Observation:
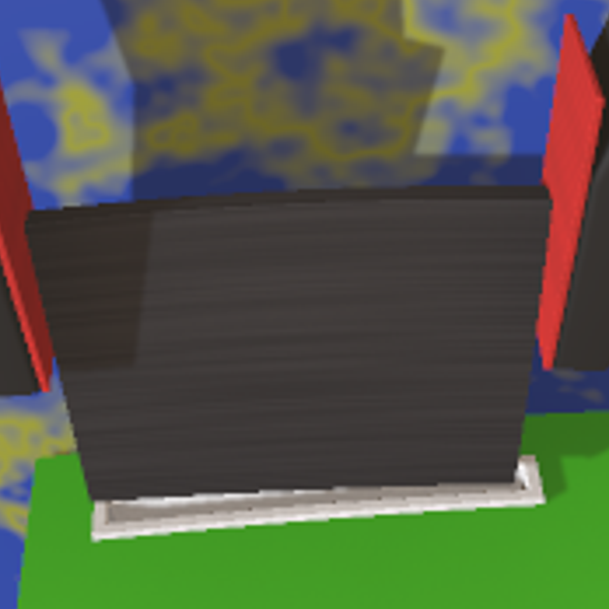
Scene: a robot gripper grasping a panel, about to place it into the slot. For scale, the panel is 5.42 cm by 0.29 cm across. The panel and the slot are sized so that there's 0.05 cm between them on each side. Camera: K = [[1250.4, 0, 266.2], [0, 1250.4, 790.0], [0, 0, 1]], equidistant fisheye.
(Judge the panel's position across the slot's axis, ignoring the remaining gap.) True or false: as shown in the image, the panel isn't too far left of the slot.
False
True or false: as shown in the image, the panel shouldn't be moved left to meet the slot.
True
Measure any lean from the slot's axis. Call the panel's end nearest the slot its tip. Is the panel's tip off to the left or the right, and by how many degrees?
The left, 3°
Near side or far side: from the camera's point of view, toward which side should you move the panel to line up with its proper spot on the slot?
Far side
